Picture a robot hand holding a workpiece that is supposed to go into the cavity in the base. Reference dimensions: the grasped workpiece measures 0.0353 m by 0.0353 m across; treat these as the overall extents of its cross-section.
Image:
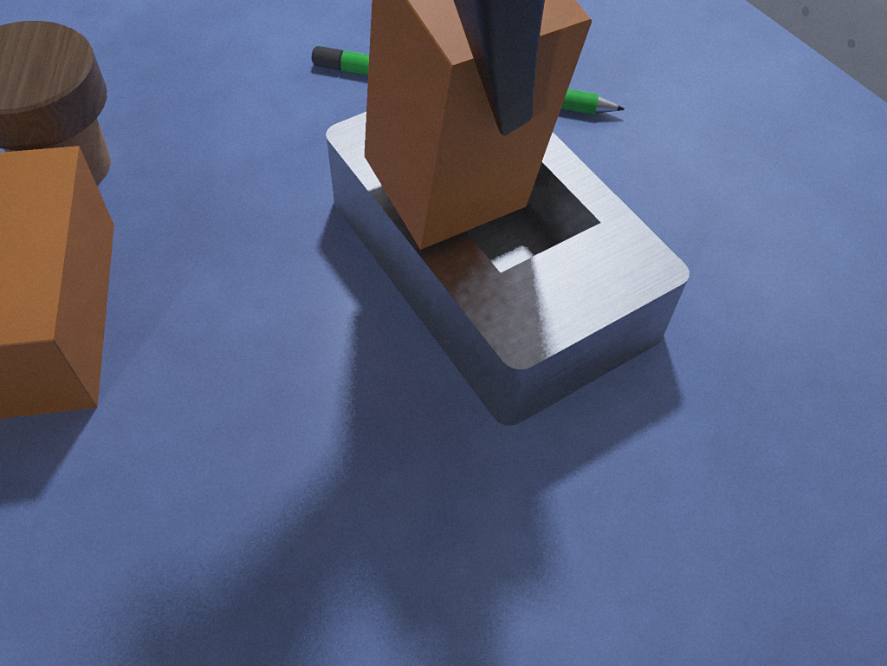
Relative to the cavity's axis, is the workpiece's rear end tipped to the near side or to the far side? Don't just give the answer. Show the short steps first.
Tip at (444, 182)
50 mm back along its center line: (469, 57)
If it were straight, that would be at (450, 36)
The difference has a component of 17.5 px to the near side
At about 2.61 px/mm, that's 17.5 / 2.61 = 6.7 mm
Its rear end leans asin(6.7 / 50) = 8° that way, so its tip points to the far side
Answer: near side

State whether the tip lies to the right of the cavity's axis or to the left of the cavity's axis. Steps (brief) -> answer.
Tip at (444, 182), cavity at (516, 207)
Gap along the axis ≈ 5.4 mm
Pushed straight in, it lands at (444, 194)
Its miss has a component of 72.5 px left
Scale that way ≈ 3.35 px/mm
Offset = 72.5 / 3.35 = 21.6 mm
Answer: left

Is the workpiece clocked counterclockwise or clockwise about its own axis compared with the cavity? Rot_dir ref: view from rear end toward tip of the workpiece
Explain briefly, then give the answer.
Across its tip, its midline runs from (391, 202) to (495, 162)
Matched to the cavity, that would run from (392, 204) to (494, 160)
So it's rolled about 3° clockwise
Answer: clockwise

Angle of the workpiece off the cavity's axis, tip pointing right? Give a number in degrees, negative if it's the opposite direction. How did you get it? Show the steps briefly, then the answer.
Tip at (444, 182)
50 mm back along its center line: (469, 57)
If it were straight, that would be at (450, 36)
The difference has a component of 21.4 px right
At about 4.11 px/mm, that's 21.4 / 4.11 = 5.2 mm
Its rear end leans asin(5.2 / 50) = 6° that way, so its tip points left
Answer: -6

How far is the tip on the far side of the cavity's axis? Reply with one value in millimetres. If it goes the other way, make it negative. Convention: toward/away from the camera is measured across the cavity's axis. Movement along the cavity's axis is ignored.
2.6

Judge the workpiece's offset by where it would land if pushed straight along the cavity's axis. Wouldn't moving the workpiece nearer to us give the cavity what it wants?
Yes
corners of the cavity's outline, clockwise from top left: (432, 192), (529, 148), (601, 222), (500, 272)
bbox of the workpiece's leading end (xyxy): [364, 119, 525, 250]
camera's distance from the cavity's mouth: 25.2 cm
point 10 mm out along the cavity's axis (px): (519, 183)
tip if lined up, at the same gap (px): (517, 194)
